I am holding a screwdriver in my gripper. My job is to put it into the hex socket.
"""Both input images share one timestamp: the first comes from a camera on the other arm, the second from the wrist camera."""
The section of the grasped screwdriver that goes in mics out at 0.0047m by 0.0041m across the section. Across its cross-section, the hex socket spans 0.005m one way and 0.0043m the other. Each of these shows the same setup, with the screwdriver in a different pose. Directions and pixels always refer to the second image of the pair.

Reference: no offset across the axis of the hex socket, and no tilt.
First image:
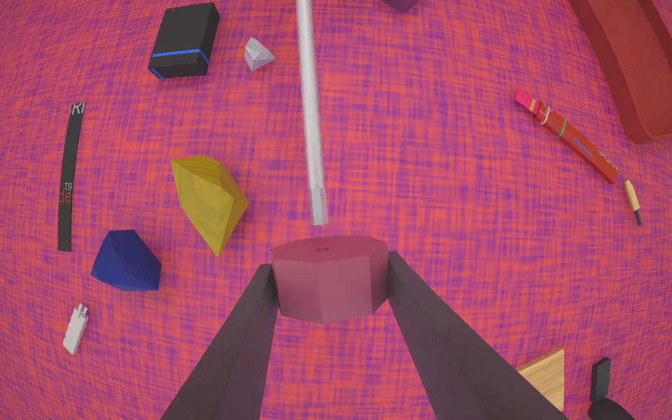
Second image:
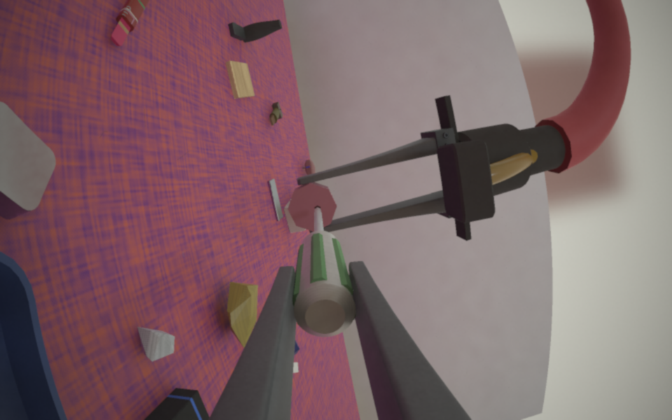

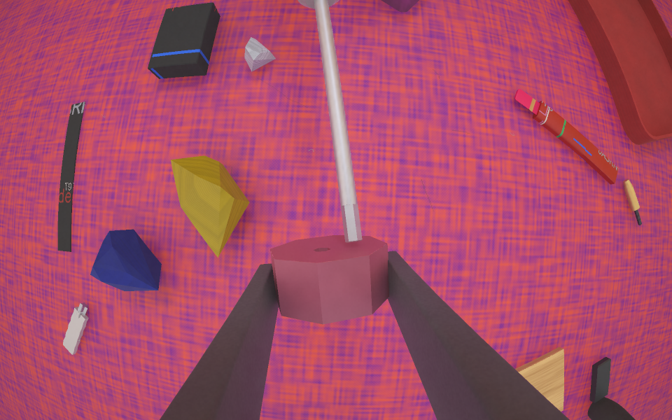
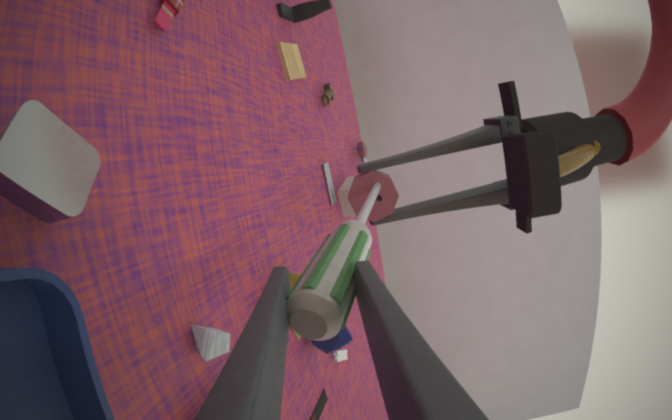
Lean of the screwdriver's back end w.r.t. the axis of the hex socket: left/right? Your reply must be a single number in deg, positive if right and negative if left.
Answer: -10
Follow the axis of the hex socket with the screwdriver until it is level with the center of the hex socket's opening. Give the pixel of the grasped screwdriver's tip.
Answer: [377, 185]

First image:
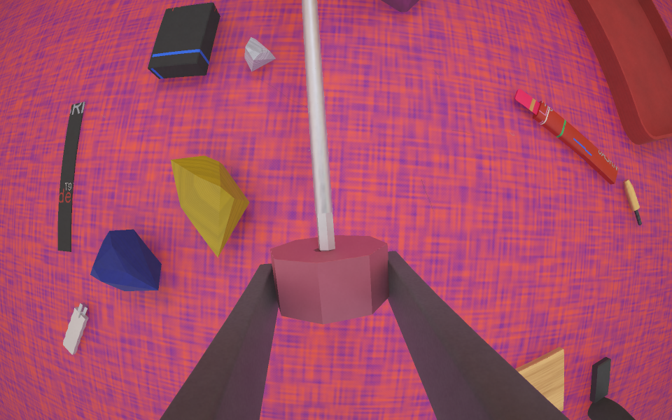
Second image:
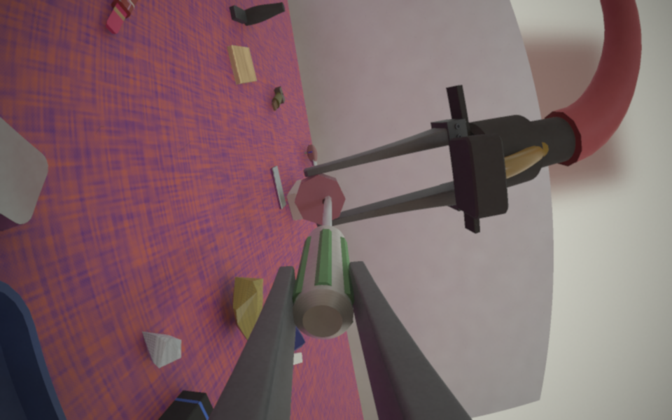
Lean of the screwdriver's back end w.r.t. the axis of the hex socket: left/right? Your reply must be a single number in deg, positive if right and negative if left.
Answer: -3
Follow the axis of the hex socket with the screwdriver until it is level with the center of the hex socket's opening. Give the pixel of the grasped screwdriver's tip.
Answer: [328, 198]
